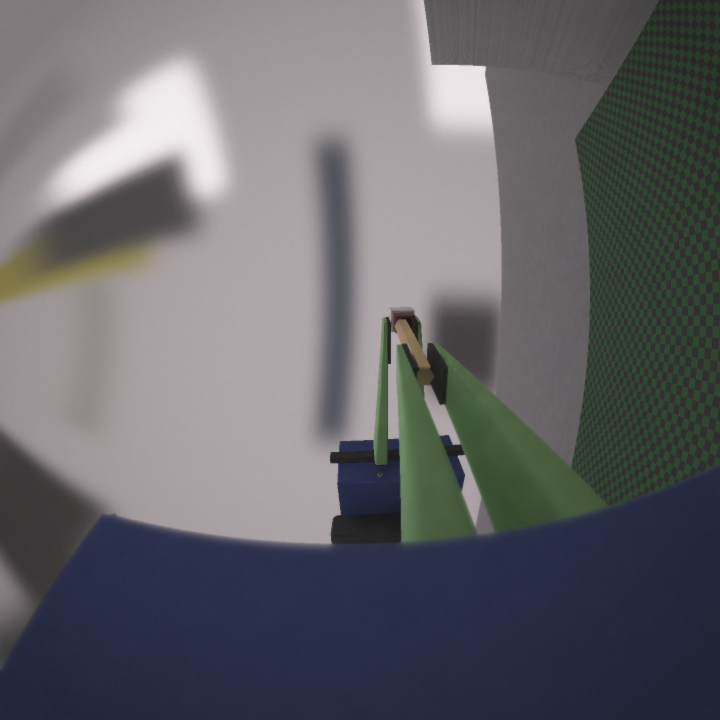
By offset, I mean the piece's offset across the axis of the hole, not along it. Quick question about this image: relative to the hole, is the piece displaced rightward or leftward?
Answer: It's displaced leftward.
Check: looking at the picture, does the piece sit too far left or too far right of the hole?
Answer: Too far left
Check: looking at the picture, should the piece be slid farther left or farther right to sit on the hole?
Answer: Farther right
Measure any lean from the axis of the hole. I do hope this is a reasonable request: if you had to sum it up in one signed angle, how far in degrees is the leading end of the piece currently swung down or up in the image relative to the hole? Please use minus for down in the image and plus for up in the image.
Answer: +4°
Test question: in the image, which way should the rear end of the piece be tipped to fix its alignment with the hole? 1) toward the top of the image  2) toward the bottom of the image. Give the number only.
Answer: 1
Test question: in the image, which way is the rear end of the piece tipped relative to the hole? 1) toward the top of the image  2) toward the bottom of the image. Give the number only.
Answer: 2
